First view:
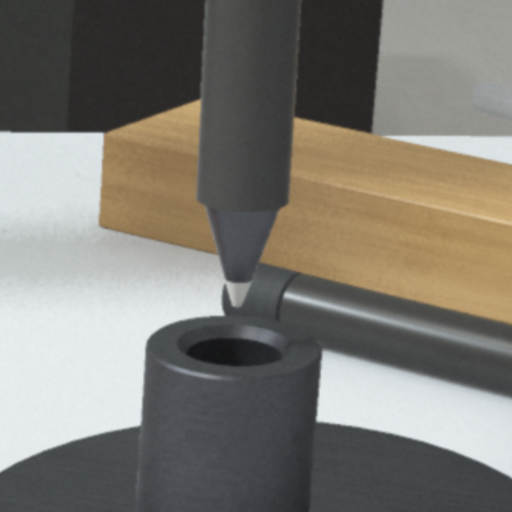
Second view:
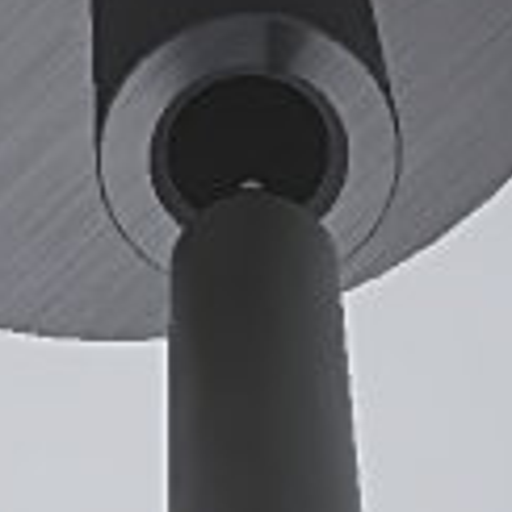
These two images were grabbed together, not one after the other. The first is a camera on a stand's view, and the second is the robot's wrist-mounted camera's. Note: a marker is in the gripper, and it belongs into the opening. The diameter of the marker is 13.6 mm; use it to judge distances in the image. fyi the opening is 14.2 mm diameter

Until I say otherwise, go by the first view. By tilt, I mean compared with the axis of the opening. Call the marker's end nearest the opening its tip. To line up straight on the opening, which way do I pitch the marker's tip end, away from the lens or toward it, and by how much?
Away from the lens, 2°
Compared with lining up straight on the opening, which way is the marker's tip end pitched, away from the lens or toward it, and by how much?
Toward the lens, 2°
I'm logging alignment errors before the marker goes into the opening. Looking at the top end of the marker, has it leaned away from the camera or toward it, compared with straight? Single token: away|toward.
away
